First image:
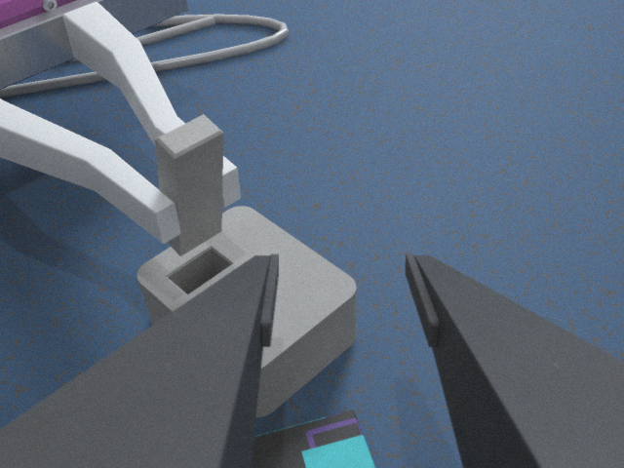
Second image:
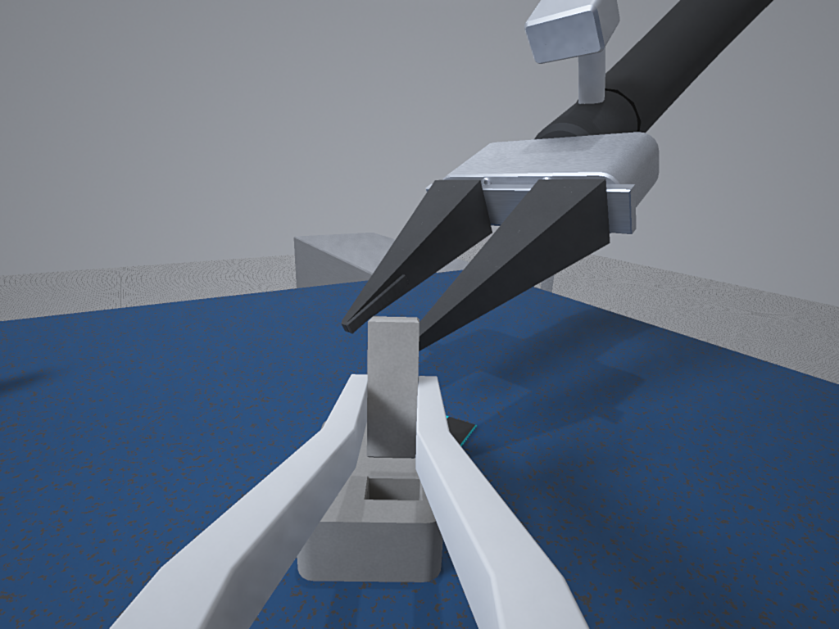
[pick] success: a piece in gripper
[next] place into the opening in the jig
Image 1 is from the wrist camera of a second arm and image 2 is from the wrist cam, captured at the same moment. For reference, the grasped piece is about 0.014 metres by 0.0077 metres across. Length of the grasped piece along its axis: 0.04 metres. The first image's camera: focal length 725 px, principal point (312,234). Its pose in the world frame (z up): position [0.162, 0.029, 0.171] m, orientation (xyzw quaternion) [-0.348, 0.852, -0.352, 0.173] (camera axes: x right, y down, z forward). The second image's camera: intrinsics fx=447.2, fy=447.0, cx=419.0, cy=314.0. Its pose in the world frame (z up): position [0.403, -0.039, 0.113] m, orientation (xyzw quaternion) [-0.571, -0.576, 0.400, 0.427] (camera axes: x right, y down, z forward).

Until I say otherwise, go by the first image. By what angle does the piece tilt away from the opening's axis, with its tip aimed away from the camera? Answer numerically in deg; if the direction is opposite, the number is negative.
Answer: 11
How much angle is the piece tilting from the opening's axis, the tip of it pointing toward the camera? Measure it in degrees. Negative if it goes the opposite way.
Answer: -11
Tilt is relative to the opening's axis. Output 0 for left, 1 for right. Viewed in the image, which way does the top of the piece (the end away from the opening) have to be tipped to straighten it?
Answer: 0
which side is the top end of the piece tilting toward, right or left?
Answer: right
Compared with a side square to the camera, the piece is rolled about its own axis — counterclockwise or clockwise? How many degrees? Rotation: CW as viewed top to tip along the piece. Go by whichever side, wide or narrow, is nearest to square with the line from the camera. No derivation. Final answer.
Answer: counterclockwise, 35°
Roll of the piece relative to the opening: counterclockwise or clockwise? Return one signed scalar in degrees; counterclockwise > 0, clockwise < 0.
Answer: -2
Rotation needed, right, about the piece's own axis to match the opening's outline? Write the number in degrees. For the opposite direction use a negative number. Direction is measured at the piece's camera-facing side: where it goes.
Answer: 2
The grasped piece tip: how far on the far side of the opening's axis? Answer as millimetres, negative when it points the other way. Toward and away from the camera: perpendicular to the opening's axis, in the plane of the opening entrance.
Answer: 0.8
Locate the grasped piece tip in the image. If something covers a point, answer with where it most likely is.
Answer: (192,236)
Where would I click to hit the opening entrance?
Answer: (199,269)
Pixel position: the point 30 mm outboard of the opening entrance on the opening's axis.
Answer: (181,190)
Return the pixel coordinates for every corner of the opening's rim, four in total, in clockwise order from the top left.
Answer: (167,276), (210,247), (231,263), (187,293)
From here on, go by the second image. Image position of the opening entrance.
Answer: (394,487)
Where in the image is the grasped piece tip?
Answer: (392,453)
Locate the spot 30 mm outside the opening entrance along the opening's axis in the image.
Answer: (395,399)
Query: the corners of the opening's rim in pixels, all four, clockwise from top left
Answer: (369,476), (420,477), (420,499), (366,498)
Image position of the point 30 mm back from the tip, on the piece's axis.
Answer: (393,351)
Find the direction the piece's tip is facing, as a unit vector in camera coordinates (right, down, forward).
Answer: [-0.02, 0.99, 0.10]
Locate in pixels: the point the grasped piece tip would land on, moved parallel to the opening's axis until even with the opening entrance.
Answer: (391,488)
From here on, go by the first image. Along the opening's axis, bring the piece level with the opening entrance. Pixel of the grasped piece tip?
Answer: (200,267)
